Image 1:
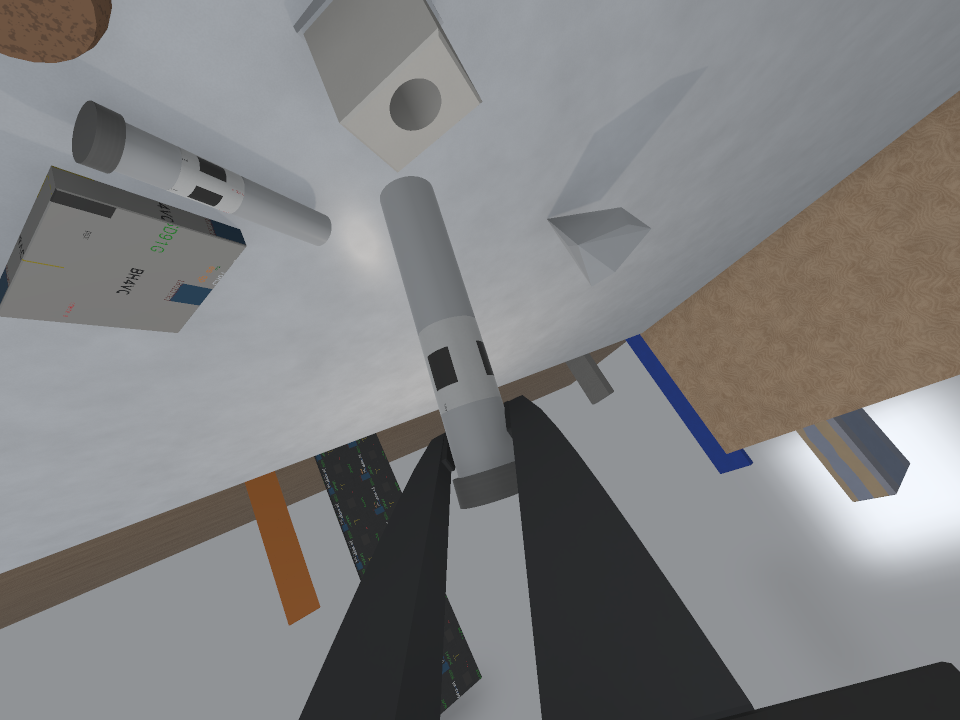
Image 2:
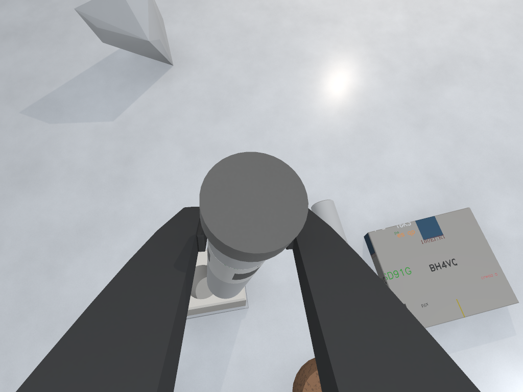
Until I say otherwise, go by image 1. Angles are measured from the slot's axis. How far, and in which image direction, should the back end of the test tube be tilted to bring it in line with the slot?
6° to the right

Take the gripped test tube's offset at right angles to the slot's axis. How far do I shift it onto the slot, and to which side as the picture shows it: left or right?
20.1 mm to the right

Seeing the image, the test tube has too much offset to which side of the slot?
The left
